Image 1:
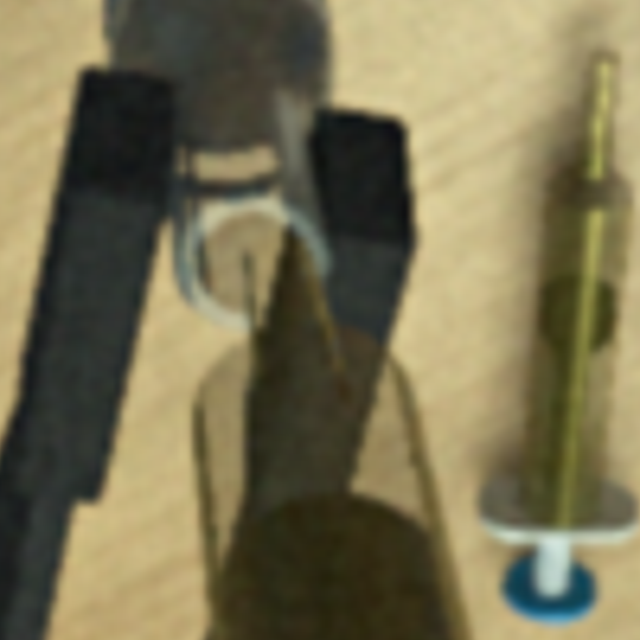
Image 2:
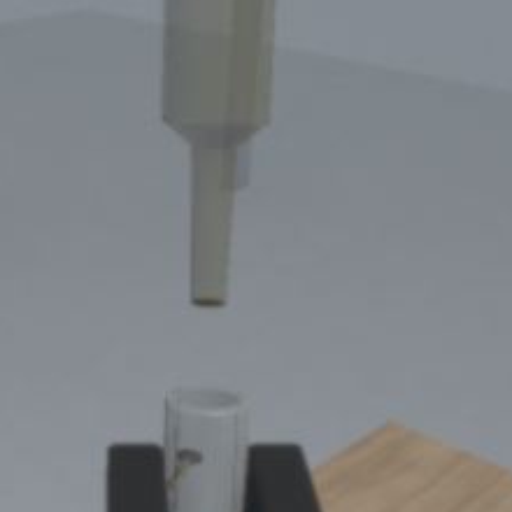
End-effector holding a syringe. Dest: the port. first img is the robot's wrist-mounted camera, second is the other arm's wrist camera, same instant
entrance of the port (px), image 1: (250, 263)
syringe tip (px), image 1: (278, 261)
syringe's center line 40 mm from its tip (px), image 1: (334, 601)
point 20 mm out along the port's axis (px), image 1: (270, 405)
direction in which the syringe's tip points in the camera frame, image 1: [-0.02, -0.37, 0.93]
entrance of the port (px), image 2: (207, 398)
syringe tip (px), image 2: (208, 302)
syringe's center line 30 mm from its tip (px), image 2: (218, 40)
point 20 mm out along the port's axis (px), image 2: (214, 227)
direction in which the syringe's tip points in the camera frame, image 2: [-0.01, 0.97, 0.24]
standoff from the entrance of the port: 10.2 mm
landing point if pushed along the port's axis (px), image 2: (205, 385)
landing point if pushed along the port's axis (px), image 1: (267, 195)
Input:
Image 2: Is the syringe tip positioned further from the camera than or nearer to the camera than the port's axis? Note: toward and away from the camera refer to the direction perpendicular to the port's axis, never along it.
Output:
further
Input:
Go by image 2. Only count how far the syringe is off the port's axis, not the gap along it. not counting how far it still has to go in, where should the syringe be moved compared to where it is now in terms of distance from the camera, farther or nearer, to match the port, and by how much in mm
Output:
nearer, 4.7 mm
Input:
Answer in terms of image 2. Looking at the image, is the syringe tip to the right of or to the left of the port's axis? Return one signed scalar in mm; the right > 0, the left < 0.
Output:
-0.3
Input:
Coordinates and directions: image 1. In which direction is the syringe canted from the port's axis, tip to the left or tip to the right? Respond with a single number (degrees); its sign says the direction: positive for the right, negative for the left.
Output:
0
